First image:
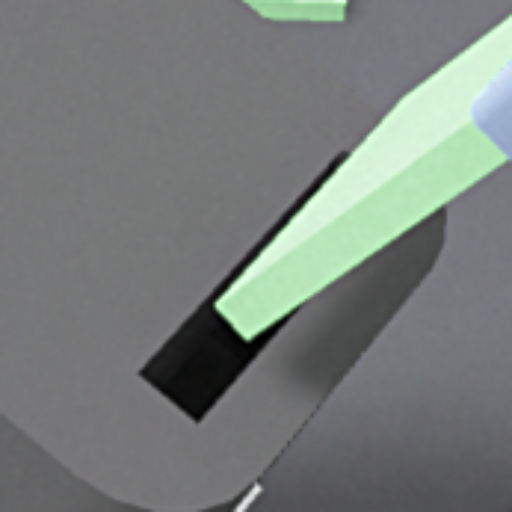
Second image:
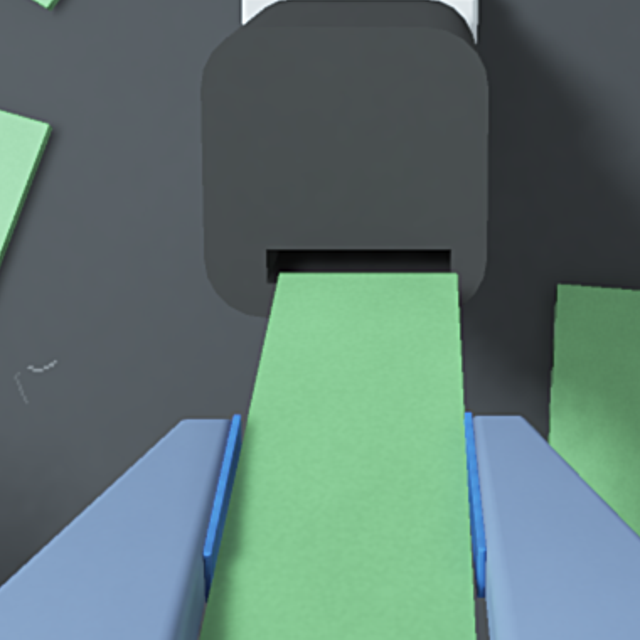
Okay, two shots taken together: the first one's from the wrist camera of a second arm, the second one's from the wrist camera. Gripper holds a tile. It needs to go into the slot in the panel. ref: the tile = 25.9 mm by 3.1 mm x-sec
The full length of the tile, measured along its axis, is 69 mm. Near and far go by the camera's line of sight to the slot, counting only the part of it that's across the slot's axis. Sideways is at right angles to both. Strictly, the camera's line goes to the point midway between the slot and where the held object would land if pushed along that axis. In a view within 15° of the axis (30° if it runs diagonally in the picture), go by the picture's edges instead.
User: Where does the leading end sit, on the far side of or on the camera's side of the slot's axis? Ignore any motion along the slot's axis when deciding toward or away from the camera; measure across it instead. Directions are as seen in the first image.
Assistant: Far side
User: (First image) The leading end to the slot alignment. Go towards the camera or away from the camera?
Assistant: Towards
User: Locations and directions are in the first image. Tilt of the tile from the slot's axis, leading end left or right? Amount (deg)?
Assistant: Left, 12°
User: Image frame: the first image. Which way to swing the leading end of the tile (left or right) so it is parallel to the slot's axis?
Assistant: Right
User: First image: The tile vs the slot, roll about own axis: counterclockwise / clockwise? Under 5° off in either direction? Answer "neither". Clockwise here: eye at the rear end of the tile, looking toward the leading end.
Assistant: neither
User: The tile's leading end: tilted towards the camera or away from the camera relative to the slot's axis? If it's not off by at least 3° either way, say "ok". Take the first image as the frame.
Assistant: ok
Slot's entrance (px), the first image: (274, 279)
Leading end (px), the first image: (327, 214)
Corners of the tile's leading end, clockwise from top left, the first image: (402, 99), (431, 131), (245, 340), (213, 306)
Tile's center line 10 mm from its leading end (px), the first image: (408, 155)
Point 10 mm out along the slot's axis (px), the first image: (329, 203)
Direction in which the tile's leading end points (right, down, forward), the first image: [-0.53, 0.39, 0.76]
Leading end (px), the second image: (368, 282)
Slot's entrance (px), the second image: (359, 266)
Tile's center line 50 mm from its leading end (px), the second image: (348, 522)
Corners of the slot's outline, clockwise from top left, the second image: (266, 249), (451, 249), (451, 283), (266, 283)
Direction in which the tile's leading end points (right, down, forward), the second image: [-0.01, -0.32, 0.95]
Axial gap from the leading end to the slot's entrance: 0.7 cm
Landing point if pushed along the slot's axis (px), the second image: (370, 267)
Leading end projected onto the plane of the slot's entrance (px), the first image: (288, 267)
